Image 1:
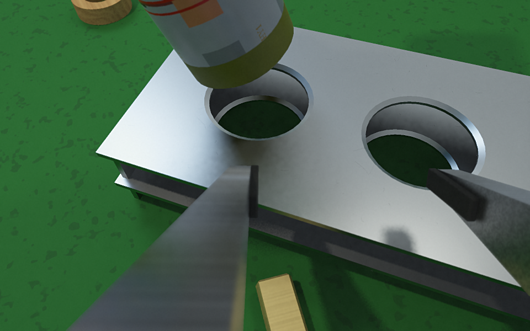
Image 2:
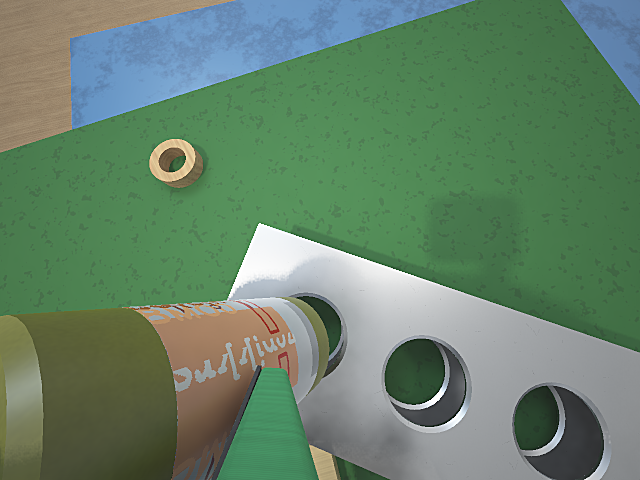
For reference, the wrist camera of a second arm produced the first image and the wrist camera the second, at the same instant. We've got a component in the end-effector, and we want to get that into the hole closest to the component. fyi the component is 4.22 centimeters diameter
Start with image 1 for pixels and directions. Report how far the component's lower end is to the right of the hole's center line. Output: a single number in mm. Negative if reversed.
-5
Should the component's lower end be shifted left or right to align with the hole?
Right
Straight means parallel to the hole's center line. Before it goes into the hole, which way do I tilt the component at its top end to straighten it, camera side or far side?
Camera side
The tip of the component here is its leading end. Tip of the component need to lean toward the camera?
No
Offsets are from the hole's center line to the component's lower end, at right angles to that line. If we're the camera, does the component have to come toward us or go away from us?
toward us
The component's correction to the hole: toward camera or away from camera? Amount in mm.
Toward camera, 2 mm.
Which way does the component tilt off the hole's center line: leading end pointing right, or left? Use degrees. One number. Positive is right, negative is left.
22
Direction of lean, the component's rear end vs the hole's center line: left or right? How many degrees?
Left, 22°
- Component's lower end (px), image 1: (243, 51)
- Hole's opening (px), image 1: (258, 97)
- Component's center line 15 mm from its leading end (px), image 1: (225, 19)
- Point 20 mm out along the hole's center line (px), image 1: (257, 61)
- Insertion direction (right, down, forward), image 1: [0.02, 0.57, 0.82]
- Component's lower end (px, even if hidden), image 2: (288, 343)
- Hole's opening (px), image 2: (305, 335)
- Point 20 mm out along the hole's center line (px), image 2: (301, 344)
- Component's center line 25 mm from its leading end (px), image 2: (252, 358)
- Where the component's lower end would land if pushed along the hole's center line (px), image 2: (295, 333)
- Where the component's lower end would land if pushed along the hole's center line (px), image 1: (246, 95)
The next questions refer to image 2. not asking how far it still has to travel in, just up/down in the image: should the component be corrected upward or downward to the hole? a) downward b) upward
a
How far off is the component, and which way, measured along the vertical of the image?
1 mm toward the top
